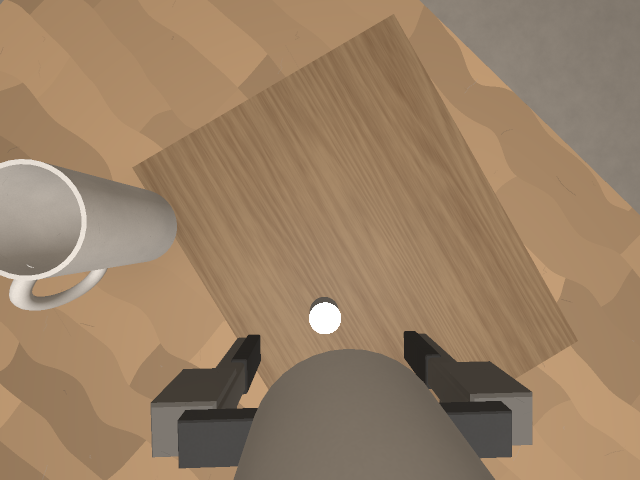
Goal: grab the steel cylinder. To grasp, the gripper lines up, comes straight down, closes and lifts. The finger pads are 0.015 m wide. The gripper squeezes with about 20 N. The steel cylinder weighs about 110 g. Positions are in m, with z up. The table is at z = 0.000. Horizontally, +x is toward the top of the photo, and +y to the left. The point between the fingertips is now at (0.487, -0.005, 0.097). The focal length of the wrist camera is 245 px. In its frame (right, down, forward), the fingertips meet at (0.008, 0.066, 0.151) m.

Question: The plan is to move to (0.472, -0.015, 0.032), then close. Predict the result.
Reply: The fingers miss it, and close on air.

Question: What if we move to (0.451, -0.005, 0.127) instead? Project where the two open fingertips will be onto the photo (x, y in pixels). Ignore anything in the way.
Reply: (247, 449) and (424, 443)

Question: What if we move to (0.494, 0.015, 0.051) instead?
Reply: (248, 312) and (358, 310)

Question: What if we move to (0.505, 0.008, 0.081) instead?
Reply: (247, 310) and (377, 307)

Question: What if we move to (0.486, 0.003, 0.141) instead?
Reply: (220, 396) and (422, 390)
